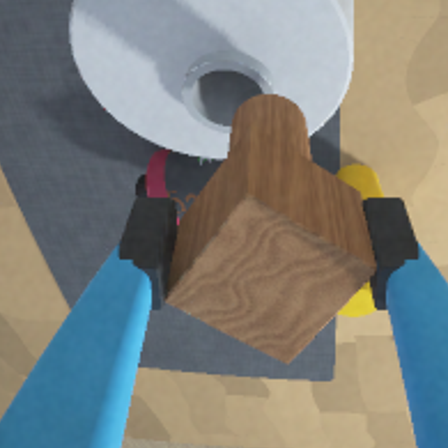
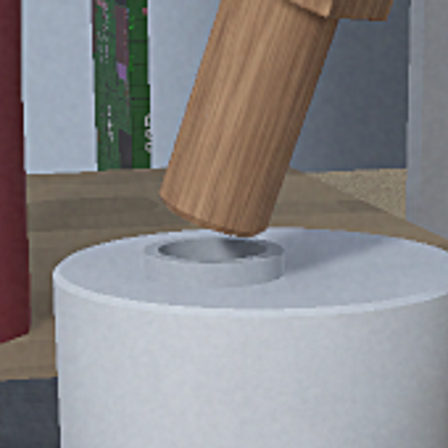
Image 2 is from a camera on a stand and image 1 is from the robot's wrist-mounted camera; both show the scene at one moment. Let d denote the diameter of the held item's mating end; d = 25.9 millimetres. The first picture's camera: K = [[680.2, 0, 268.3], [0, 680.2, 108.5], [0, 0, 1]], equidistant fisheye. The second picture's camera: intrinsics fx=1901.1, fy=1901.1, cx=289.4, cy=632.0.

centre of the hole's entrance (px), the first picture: [228, 99]
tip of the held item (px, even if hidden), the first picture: [269, 126]
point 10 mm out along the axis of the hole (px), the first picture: [223, 118]
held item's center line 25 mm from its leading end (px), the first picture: [269, 159]
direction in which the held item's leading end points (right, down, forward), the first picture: [0.00, -0.39, 0.92]
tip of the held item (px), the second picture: [210, 218]
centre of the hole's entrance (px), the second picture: [212, 249]
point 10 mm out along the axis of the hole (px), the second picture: [212, 206]
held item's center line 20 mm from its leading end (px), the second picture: [238, 134]
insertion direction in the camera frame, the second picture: [0.00, 0.93, 0.38]
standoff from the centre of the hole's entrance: 10.1 mm
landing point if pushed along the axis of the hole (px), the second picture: [211, 262]
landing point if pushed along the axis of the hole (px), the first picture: [272, 107]
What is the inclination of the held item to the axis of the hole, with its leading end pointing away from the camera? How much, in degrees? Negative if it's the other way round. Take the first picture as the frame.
19
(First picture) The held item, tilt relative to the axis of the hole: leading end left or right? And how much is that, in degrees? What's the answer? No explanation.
3° left
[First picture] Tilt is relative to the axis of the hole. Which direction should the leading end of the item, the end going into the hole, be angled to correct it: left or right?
right
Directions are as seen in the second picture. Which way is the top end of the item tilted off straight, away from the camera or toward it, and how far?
Toward the camera, 3 degrees
